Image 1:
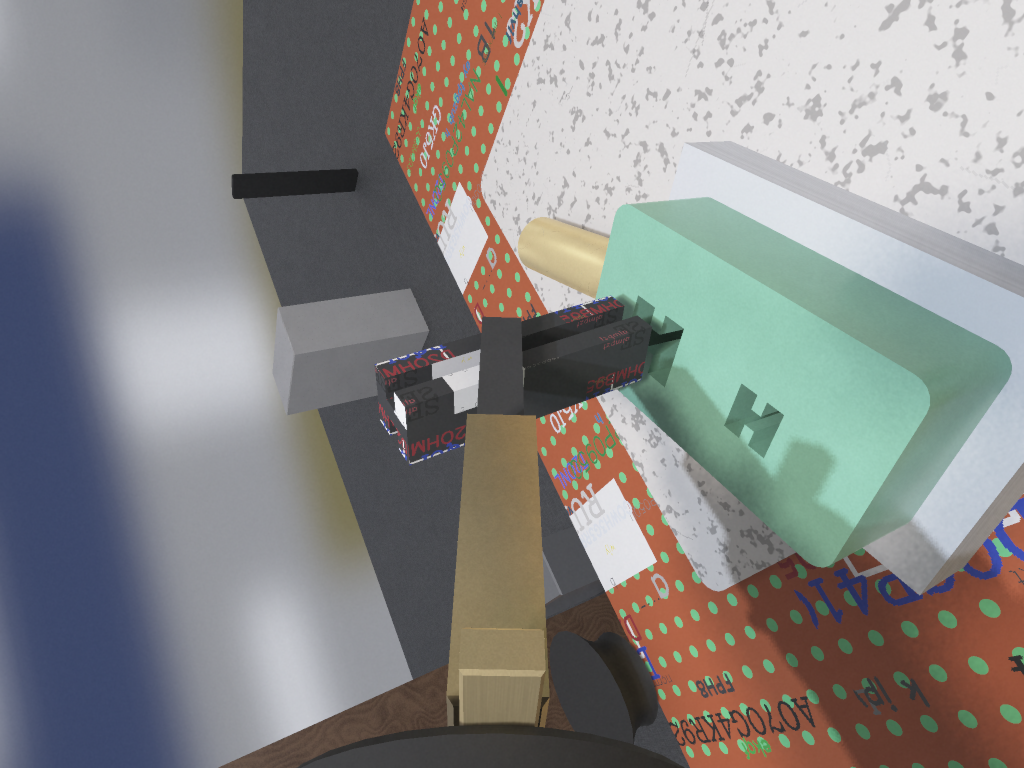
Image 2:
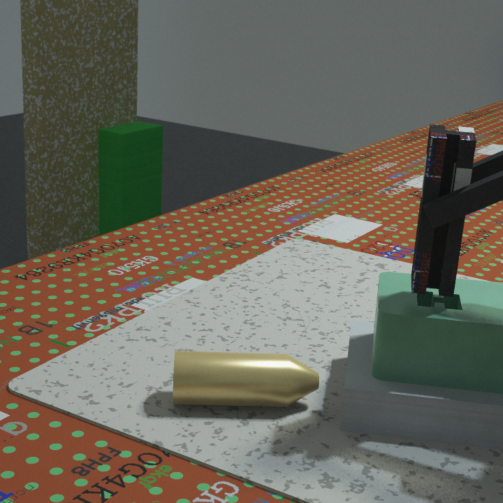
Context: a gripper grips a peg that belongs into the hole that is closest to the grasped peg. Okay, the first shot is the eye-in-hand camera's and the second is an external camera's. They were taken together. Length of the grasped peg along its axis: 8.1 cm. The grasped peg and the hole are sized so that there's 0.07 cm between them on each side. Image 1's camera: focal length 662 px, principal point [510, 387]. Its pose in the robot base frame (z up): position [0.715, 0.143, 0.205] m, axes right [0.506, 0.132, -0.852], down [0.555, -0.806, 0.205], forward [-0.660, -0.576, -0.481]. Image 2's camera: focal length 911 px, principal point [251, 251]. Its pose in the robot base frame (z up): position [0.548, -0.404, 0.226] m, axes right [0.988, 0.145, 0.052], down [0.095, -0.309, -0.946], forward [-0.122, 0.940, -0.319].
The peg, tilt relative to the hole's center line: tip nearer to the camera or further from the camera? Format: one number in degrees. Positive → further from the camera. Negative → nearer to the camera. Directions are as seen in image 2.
6.1
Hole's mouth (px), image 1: [651, 341]
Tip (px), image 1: [625, 337]
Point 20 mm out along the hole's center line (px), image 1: [602, 352]
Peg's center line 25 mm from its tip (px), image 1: [561, 358]
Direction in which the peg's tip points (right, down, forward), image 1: [0.86, -0.29, 0.42]
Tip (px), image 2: [431, 285]
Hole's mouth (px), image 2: [438, 300]
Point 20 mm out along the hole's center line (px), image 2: [443, 262]
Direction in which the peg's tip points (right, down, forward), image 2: [-0.04, 0.91, 0.42]
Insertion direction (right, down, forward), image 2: [-0.05, 0.95, 0.32]
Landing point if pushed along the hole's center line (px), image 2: [430, 299]
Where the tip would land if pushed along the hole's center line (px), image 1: [642, 334]

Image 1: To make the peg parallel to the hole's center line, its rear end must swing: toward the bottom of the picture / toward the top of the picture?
Up
